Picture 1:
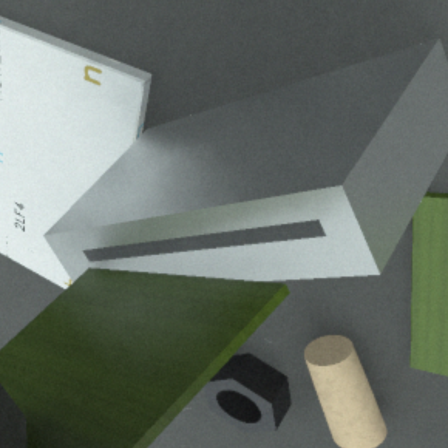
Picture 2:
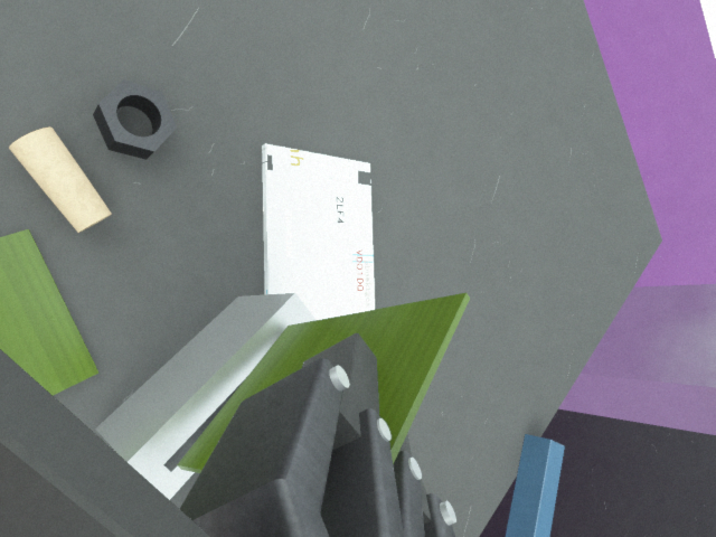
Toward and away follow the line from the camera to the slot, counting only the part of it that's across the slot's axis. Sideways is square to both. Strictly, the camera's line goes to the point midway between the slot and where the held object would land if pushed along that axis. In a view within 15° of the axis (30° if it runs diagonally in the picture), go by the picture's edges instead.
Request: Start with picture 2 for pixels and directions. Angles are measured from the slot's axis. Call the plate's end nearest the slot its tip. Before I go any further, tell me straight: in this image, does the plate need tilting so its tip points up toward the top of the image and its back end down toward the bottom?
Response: Yes

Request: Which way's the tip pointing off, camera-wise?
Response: Toward the camera.

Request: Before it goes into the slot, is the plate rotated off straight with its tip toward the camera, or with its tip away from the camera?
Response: It's rotated with its tip toward the camera.

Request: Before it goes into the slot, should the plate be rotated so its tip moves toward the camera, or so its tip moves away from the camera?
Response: It should be rotated so its tip moves away from the camera.

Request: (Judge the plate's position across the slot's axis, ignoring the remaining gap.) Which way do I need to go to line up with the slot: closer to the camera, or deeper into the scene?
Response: Deeper into the scene.

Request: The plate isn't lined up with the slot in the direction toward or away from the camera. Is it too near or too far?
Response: Too near

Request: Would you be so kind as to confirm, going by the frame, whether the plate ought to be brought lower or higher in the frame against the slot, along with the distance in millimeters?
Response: Lower, 2 mm

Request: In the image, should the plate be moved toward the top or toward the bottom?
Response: Bottom
